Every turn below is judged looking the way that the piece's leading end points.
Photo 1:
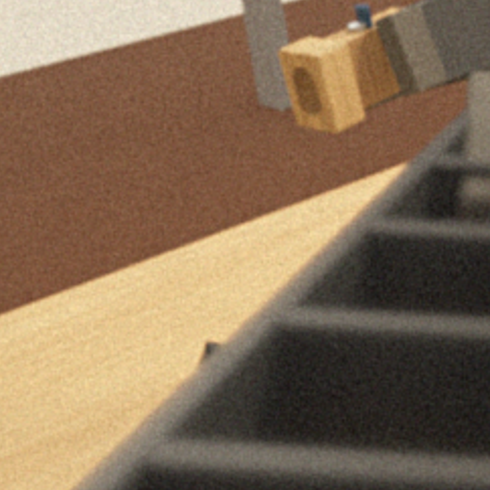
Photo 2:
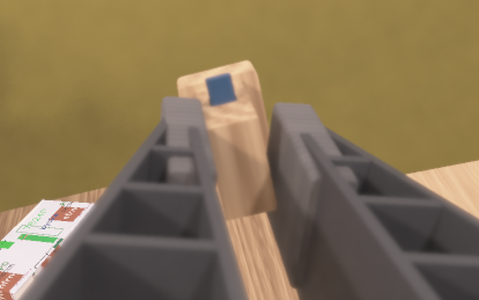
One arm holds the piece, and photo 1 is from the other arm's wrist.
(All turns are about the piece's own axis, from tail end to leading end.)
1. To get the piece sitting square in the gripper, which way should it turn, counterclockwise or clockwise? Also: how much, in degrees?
18° clockwise
